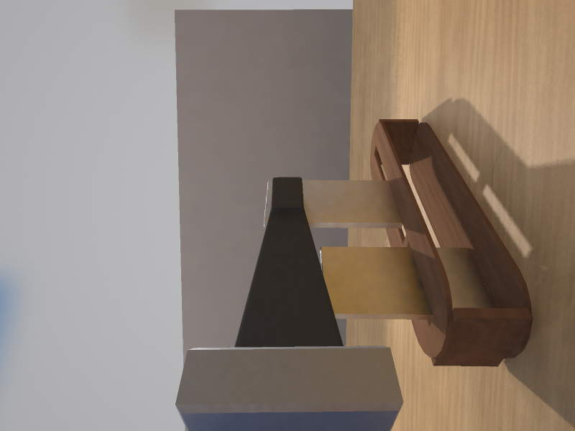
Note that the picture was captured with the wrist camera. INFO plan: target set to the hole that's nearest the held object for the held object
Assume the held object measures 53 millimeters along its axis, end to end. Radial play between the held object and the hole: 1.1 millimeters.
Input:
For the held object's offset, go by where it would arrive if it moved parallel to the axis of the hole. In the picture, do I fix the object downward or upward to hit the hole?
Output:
Fix it downward in the picture.
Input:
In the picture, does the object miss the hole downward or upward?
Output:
It misses upward in the picture.
